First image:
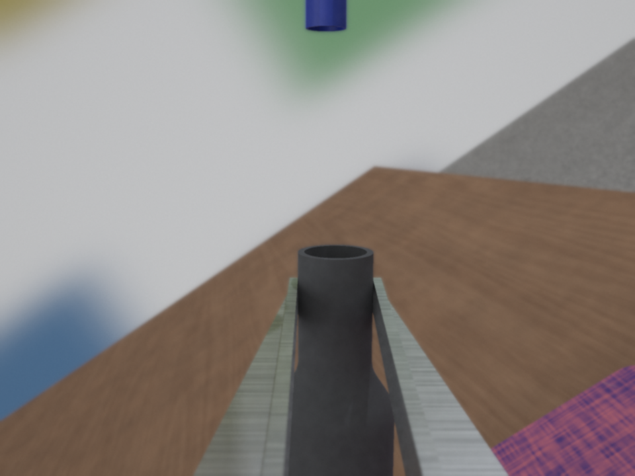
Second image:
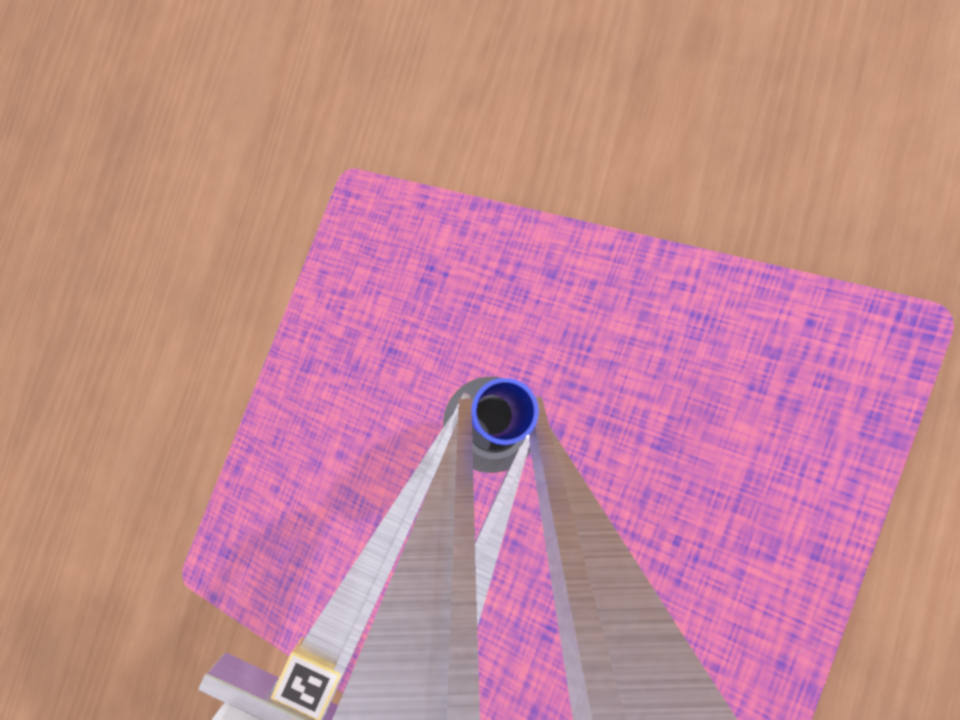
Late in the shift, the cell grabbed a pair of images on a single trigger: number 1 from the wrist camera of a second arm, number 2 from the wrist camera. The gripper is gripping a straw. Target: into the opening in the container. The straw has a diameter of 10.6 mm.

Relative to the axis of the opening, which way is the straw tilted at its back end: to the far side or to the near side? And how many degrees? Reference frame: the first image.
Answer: far side, 0.1°
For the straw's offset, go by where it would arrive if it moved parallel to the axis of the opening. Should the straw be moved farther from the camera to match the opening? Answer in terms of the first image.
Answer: No
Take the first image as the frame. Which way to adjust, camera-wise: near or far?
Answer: Near.
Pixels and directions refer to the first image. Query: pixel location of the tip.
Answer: (326, 28)
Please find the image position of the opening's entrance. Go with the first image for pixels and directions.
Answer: (335, 251)
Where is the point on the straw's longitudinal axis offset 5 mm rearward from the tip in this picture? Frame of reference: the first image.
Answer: (326, 8)
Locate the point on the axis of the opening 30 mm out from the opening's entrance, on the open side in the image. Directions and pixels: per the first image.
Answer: (336, 139)
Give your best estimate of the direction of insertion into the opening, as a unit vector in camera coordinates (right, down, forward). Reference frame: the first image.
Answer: [0.00, 0.98, 0.18]
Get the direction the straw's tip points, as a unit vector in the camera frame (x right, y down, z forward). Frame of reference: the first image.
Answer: [0.00, 0.98, 0.18]
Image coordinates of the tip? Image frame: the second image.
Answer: (492, 415)
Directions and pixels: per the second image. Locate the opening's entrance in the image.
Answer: (494, 424)
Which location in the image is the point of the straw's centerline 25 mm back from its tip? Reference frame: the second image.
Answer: (495, 414)
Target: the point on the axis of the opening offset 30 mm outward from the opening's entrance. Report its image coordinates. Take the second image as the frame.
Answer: (497, 424)
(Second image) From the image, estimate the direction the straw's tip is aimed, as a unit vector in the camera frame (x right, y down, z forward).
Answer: [-0.01, 0.07, 1.00]
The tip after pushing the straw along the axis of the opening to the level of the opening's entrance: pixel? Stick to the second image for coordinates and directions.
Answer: (487, 416)
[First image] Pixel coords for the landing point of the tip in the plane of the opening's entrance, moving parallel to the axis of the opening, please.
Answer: (325, 250)
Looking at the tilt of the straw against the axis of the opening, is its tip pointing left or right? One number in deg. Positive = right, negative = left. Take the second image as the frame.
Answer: -0.2
